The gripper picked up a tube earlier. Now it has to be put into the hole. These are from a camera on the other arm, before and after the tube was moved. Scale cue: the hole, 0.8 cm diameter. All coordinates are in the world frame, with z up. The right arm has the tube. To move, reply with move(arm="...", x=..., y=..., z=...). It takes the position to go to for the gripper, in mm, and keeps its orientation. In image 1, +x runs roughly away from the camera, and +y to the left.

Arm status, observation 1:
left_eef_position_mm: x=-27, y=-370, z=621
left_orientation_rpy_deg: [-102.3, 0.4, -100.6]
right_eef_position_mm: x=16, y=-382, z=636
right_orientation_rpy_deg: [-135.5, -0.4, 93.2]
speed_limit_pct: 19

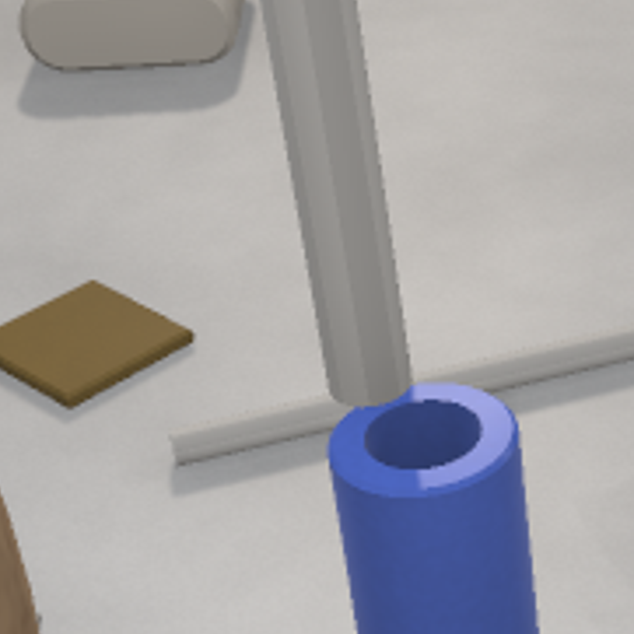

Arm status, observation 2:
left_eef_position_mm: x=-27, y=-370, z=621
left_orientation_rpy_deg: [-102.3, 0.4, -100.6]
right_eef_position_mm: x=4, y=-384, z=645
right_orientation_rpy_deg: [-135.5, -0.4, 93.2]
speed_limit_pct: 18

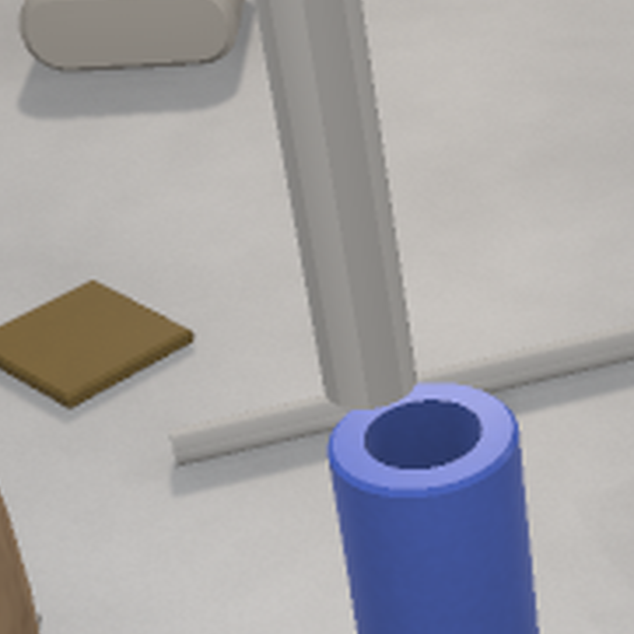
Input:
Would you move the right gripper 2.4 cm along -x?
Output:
move(arm="right", x=-20, y=-384, z=645)
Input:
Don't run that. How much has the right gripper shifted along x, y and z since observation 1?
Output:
x=-12, y=-2, z=9
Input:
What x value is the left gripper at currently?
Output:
-27 mm
